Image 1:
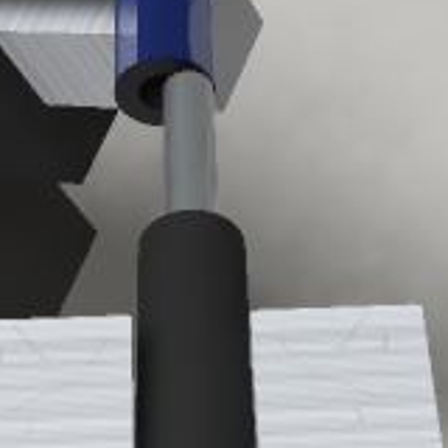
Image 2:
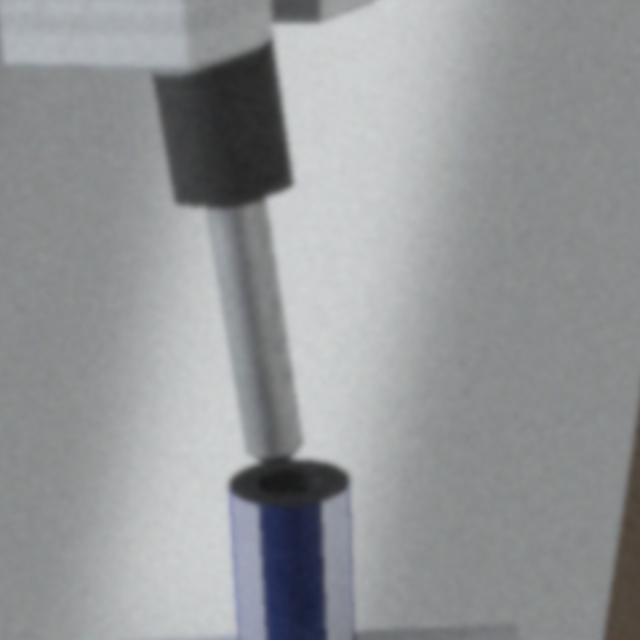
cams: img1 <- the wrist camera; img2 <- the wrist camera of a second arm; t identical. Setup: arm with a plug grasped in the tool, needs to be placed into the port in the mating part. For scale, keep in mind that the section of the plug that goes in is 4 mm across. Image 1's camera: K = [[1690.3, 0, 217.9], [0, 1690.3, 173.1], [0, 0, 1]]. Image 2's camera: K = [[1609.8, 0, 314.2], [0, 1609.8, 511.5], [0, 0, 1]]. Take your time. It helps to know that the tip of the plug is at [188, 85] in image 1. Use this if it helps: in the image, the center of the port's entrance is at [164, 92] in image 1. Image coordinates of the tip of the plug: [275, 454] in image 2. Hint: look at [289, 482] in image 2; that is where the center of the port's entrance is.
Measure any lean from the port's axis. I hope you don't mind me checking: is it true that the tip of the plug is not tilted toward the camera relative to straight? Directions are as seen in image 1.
Yes
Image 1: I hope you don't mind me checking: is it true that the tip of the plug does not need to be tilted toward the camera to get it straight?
No
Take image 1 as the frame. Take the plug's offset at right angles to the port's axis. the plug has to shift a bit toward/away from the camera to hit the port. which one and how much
away, 1.7 mm
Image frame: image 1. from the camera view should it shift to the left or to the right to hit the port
to the left
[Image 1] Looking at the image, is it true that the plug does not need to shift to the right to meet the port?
Yes
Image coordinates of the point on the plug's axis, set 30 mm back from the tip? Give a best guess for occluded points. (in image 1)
[194, 376]
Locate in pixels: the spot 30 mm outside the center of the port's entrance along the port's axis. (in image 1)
[172, 406]
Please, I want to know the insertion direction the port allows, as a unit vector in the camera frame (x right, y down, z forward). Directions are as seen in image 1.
[-0.04, -0.76, 0.65]
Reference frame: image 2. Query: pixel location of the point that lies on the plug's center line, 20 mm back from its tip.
[229, 160]
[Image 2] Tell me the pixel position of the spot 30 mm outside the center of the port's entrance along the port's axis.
[267, 15]
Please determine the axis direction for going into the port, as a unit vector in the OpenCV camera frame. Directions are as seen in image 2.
[0.04, 0.91, 0.41]
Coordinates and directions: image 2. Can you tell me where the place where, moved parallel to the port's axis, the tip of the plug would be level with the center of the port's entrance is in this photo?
[276, 468]
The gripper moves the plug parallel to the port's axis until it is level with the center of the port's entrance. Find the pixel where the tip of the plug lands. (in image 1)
[187, 76]
